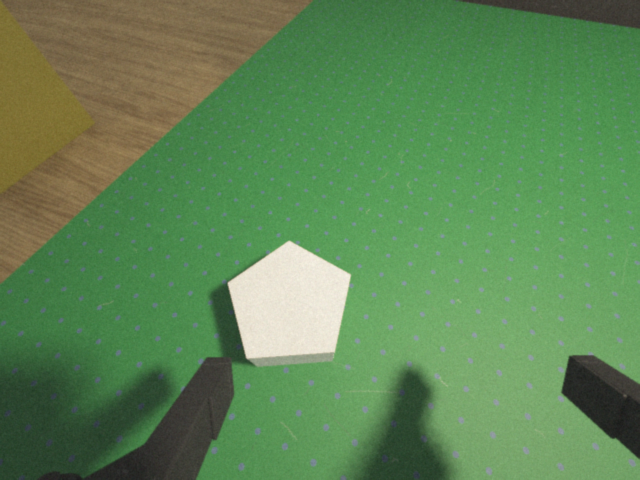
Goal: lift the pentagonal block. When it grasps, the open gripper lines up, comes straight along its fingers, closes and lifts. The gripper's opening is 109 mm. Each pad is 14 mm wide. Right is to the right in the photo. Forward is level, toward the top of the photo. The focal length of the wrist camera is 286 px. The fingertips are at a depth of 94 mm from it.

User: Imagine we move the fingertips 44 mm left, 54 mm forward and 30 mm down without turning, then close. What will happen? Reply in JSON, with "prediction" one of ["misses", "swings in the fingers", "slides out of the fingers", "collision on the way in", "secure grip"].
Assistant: {"prediction": "misses"}

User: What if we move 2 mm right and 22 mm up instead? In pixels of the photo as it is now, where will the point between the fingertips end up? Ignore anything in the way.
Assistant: (424, 364)
